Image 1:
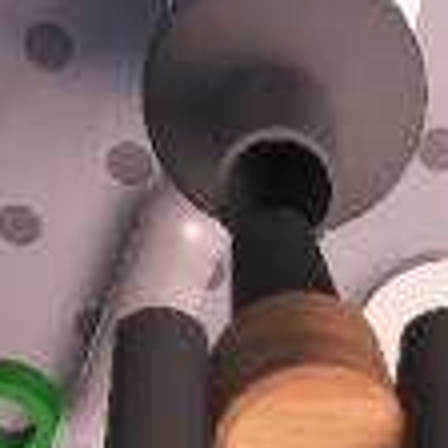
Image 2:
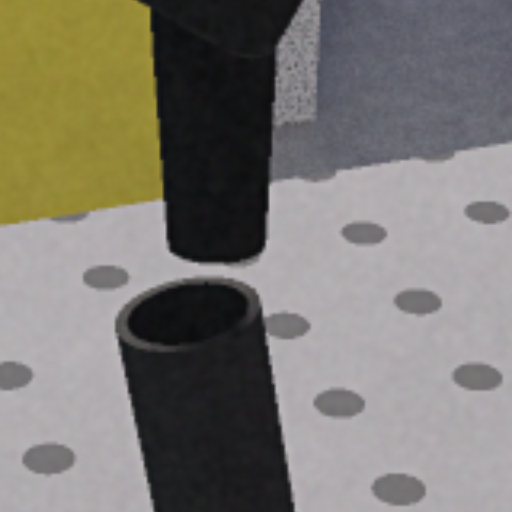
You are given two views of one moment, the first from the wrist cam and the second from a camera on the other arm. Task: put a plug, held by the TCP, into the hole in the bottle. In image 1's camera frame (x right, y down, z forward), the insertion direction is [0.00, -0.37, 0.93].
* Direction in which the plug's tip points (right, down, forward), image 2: [0.03, 0.84, 0.54]
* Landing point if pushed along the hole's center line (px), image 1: (274, 229)
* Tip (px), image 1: (273, 248)
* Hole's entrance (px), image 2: (187, 313)
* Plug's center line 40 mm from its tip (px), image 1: (308, 435)
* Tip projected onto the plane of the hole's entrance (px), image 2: (228, 312)

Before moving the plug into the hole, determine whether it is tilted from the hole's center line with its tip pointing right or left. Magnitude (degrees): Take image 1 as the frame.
Left, 6°

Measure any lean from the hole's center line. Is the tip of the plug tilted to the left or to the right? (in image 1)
The tip is tilted to the left.
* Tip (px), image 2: (216, 244)
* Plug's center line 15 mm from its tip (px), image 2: (215, 102)
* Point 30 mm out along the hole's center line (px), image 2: (137, 43)

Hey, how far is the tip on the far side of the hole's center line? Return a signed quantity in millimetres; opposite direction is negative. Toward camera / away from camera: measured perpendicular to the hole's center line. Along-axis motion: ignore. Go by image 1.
4.5

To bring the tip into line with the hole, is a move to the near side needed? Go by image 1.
Yes

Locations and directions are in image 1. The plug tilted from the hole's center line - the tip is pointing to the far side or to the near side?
Near side
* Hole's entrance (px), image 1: (277, 192)
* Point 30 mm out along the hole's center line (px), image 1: (271, 269)

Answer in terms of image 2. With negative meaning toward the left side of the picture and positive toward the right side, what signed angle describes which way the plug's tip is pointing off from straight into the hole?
-9°

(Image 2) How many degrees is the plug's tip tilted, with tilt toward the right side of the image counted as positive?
-9°
